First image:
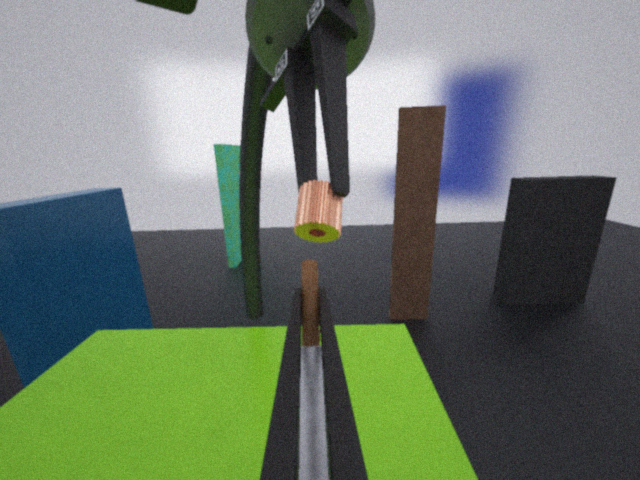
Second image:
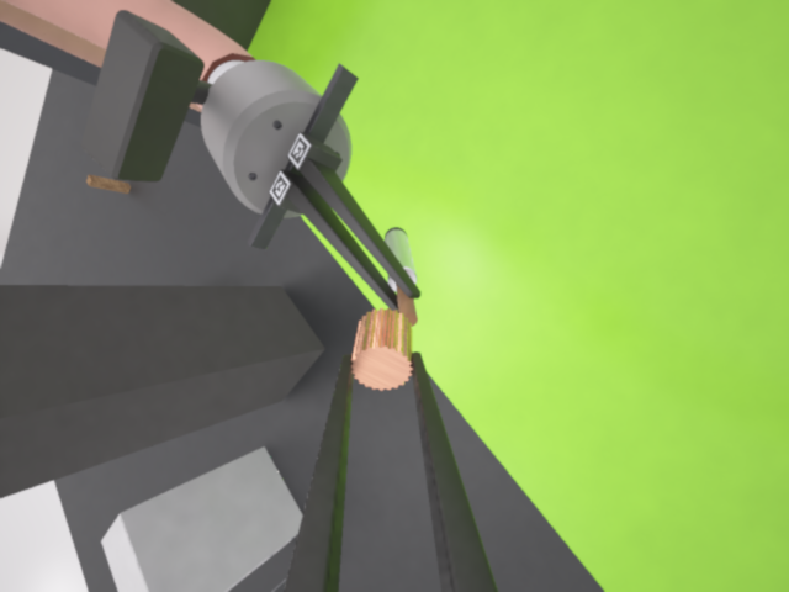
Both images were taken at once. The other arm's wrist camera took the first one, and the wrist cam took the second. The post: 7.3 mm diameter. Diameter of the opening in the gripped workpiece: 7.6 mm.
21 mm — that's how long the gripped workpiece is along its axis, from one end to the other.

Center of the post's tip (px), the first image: (309, 262)
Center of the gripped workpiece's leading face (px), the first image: (317, 233)
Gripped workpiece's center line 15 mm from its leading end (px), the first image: (320, 203)
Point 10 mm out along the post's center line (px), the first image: (309, 242)
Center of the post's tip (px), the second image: (409, 320)
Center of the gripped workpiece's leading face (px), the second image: (385, 329)
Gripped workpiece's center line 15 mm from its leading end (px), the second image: (382, 356)
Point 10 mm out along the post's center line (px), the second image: (411, 334)
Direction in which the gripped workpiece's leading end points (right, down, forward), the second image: [0.04, -0.56, 0.83]
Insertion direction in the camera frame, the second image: [-0.05, -0.49, 0.87]
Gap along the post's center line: 10.0 mm
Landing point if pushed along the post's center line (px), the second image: (384, 315)
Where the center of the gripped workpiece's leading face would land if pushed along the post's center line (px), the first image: (317, 253)
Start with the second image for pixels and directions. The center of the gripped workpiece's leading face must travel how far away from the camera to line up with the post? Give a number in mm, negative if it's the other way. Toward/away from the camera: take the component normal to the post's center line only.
3.5
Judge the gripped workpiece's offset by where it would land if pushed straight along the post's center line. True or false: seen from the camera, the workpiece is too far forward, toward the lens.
True
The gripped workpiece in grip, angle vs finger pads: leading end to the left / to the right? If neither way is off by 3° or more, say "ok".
Right
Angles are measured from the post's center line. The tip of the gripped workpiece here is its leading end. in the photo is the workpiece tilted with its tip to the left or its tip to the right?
right
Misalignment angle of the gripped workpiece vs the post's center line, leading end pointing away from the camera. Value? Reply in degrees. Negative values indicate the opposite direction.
-4.2
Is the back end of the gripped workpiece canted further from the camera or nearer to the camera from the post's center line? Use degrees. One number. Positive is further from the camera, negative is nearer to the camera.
4.2
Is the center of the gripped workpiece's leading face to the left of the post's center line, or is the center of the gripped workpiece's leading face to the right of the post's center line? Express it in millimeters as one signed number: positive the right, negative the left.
-9.9
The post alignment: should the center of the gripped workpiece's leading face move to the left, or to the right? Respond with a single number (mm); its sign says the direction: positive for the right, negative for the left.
9.9
